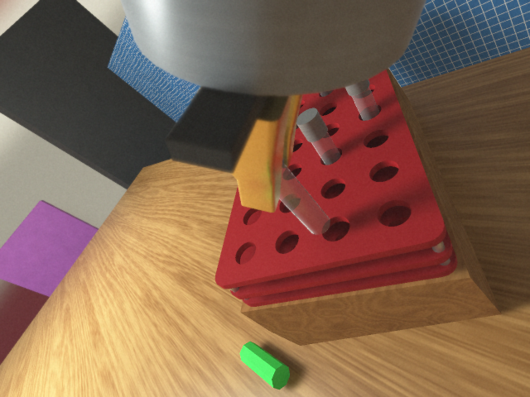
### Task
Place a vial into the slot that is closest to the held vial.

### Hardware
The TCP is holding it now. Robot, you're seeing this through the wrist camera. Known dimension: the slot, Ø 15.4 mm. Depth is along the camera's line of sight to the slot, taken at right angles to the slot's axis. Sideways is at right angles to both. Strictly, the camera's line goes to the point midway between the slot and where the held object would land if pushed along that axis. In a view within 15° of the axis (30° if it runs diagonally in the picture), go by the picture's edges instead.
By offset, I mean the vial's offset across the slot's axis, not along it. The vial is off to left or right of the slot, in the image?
Left
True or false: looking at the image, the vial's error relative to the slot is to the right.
False
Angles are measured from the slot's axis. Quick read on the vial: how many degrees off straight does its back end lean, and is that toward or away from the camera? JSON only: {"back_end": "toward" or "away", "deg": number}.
{"back_end": "toward", "deg": 3}
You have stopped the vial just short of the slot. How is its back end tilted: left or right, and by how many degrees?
Left, 2°
